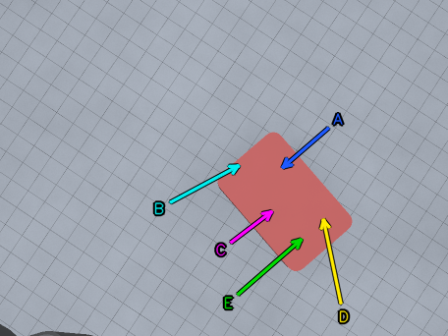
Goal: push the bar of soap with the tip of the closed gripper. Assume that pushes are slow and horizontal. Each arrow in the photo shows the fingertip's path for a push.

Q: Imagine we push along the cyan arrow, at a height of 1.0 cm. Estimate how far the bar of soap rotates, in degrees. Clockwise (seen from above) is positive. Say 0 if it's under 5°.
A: 17
